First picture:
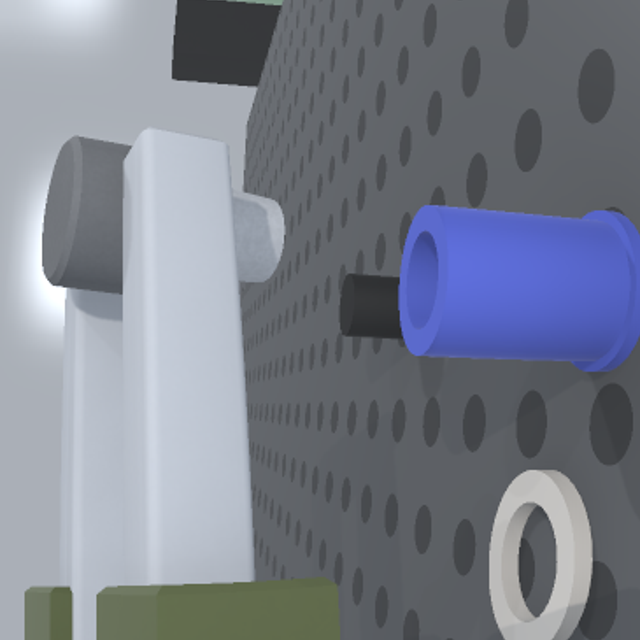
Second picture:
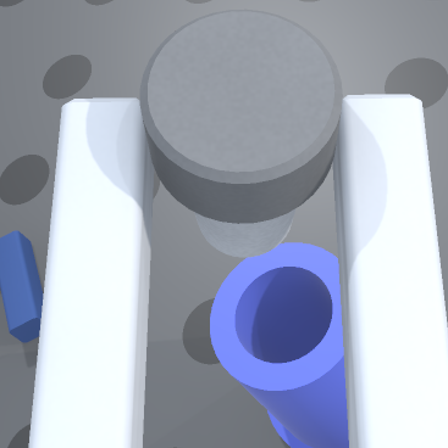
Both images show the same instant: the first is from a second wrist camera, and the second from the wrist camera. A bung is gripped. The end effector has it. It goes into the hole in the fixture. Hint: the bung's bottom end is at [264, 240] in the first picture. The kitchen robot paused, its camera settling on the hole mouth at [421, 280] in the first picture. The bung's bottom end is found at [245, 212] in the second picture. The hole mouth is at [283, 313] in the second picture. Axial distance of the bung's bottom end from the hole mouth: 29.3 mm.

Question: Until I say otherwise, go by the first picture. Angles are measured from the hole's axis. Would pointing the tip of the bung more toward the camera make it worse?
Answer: No
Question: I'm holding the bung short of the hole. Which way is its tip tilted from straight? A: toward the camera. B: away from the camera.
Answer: B
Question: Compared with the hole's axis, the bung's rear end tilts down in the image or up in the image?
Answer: up
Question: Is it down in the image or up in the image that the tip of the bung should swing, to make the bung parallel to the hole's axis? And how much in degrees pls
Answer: up, 2.9°
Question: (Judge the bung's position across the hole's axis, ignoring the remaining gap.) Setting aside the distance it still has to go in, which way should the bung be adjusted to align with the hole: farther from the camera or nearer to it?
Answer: Farther
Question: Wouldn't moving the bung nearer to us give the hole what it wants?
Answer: No
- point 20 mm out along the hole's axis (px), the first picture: [313, 272]
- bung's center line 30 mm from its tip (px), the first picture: [95, 215]
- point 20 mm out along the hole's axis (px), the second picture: [244, 264]
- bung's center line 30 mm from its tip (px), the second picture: [241, 114]
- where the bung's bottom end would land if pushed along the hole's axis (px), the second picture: [301, 291]
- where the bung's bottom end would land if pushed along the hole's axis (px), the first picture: [426, 253]
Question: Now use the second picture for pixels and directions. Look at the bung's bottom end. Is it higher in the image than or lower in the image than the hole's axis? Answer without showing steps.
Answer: higher
